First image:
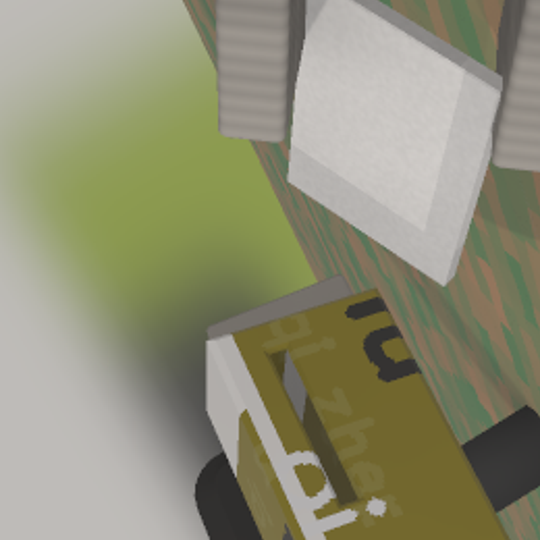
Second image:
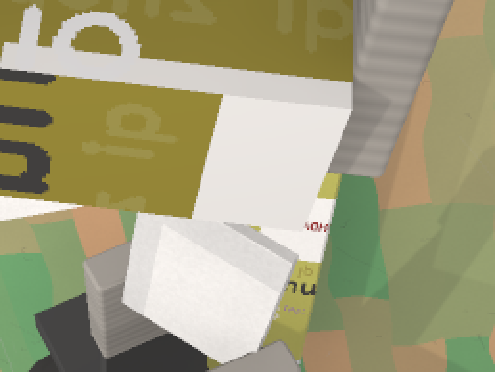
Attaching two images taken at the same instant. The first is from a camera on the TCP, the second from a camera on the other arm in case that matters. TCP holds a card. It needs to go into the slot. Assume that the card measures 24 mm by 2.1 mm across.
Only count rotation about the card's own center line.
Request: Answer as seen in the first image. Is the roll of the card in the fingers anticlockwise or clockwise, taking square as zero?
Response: Clockwise
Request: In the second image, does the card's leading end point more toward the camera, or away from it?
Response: Toward
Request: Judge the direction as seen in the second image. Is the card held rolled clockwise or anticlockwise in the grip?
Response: Anticlockwise
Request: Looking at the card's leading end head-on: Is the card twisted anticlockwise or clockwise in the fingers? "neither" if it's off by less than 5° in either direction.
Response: Anticlockwise
